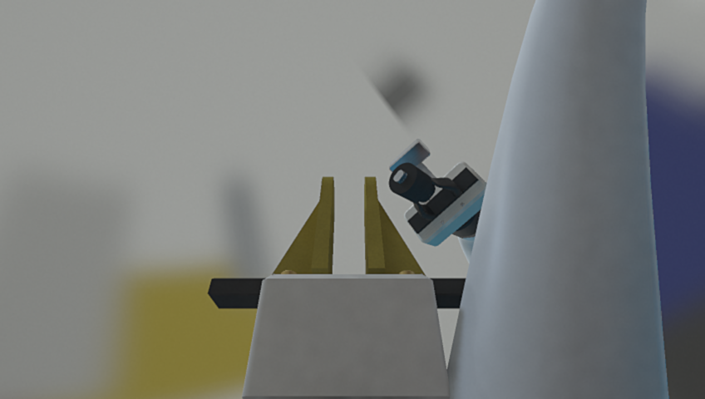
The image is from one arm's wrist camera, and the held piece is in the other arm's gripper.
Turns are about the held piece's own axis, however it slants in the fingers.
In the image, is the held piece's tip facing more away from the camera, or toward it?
Toward
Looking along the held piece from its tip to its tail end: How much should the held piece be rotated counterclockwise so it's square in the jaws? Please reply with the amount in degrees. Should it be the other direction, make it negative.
-10
